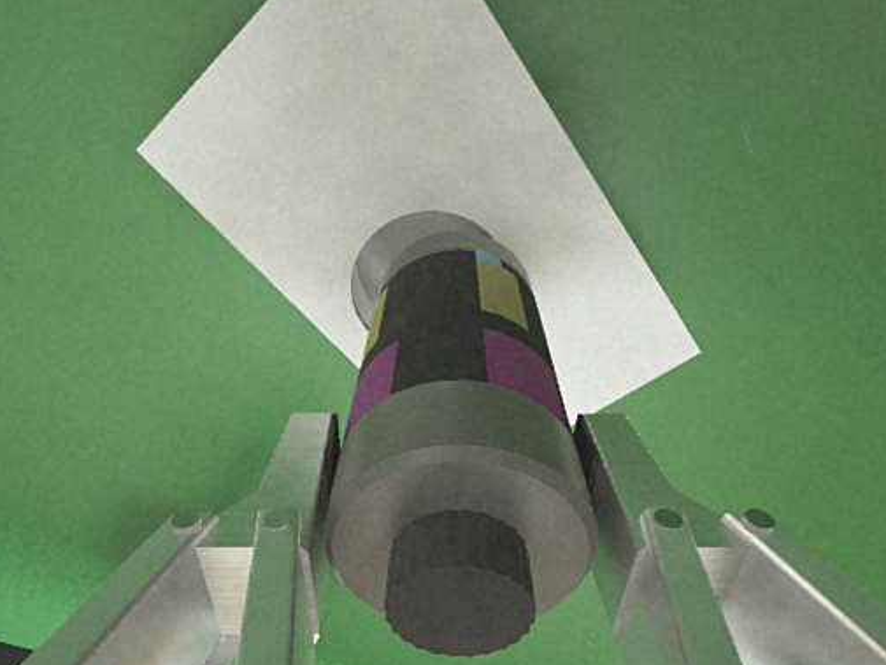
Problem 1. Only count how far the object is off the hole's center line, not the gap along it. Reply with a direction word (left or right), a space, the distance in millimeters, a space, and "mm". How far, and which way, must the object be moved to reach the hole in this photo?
left 7.7 mm

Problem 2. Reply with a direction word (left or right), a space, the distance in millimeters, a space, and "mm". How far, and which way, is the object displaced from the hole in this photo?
right 7.7 mm

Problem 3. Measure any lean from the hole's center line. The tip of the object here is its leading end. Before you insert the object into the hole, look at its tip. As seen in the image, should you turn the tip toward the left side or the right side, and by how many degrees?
The left side, 2 degrees

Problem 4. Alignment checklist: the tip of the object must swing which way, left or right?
left

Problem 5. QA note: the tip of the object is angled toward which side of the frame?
Right

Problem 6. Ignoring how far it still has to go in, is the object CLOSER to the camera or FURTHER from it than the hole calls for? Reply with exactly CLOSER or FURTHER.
FURTHER

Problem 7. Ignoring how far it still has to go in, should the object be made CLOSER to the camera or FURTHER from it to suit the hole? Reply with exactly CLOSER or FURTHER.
CLOSER

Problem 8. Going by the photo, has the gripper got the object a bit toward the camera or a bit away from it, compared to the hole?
A bit away from the camera, 4.1 mm.
